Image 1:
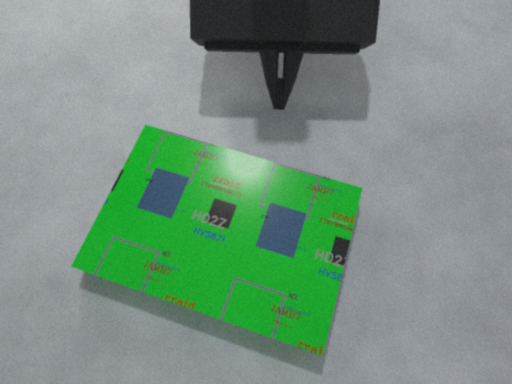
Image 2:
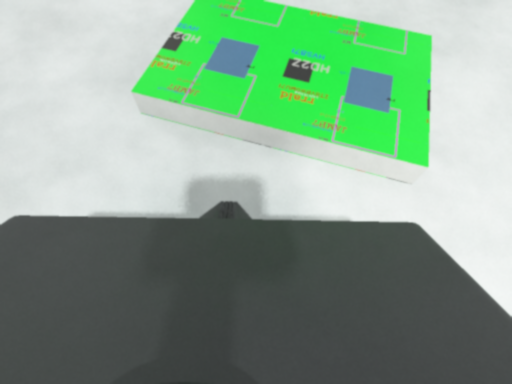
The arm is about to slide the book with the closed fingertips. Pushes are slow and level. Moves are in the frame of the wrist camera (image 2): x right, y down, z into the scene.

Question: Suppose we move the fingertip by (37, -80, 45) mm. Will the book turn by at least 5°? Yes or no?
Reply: No

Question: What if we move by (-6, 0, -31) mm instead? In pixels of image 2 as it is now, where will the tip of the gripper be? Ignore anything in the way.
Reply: (209, 209)

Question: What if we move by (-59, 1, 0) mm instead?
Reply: (124, 207)

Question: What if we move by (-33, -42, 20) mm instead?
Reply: (179, 136)

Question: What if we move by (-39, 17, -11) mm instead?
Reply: (153, 240)

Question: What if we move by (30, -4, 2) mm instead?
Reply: (281, 199)
